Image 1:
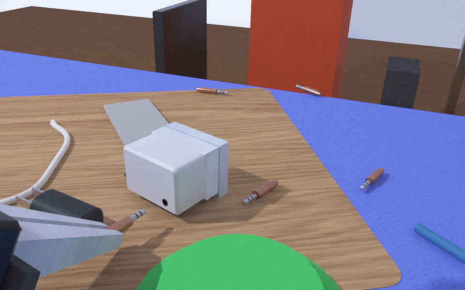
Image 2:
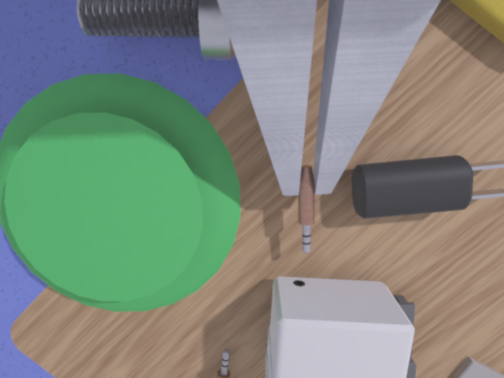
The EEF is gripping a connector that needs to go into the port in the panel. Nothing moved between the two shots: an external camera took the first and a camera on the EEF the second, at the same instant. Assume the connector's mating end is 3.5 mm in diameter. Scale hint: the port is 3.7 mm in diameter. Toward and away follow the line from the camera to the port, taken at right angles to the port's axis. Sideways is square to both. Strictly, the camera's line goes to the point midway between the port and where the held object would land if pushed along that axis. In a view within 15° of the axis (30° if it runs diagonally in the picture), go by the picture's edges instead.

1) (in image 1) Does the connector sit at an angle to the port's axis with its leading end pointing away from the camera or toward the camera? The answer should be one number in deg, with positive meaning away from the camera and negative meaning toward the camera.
6

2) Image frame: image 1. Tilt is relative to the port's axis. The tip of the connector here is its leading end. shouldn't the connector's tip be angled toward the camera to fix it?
yes
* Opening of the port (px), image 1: (165, 202)
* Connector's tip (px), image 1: (144, 210)
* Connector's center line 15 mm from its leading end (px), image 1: (127, 221)
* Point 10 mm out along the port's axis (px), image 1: (153, 209)
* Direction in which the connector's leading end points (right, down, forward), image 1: [0.54, -0.33, 0.77]
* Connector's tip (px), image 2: (306, 251)
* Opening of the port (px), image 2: (299, 283)
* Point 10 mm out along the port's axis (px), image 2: (300, 263)
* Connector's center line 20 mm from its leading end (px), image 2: (306, 209)
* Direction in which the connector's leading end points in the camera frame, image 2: [0.05, 0.96, 0.29]
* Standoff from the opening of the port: 16.1 mm
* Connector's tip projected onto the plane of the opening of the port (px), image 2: (303, 284)
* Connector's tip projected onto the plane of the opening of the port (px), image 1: (163, 200)
